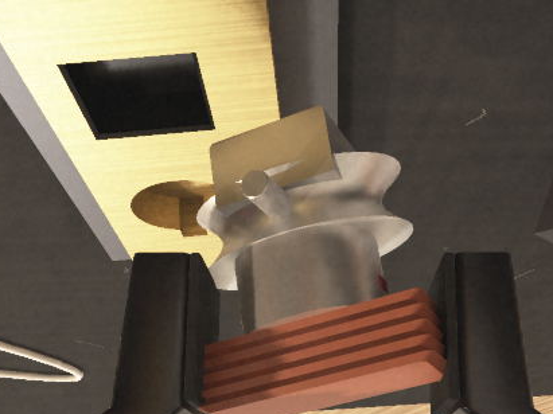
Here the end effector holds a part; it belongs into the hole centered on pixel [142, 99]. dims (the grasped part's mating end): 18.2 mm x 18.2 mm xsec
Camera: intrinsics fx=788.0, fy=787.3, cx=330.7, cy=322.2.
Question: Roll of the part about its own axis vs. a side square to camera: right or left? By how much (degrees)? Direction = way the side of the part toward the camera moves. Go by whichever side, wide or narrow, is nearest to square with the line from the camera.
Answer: Left, 19.2°
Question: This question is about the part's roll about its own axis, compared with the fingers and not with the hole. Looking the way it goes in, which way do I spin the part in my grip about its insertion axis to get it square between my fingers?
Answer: Clockwise
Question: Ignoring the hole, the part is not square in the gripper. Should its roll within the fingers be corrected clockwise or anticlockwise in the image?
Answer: Clockwise
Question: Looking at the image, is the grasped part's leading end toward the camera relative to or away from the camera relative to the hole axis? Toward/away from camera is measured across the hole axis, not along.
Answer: Toward
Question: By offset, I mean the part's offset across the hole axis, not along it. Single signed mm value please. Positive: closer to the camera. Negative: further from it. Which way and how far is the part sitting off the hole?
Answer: 3
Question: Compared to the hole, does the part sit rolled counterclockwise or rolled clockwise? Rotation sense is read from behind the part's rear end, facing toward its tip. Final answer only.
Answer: Counterclockwise
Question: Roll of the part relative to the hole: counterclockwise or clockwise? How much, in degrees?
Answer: Counterclockwise, 20.8°
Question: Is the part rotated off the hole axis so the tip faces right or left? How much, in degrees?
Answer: Left, 3.1°
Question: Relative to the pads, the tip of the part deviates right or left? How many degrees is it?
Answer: Left, 8.8°
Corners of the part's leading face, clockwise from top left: (212, 143), (320, 104), (359, 157), (263, 189)
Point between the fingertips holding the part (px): (323, 273)
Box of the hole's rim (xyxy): [62, 55, 211, 137]
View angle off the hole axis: 54.8°
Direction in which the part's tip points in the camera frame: [-0.15, -0.94, 0.31]
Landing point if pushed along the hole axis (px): (283, 85)
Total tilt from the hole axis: 3.1°
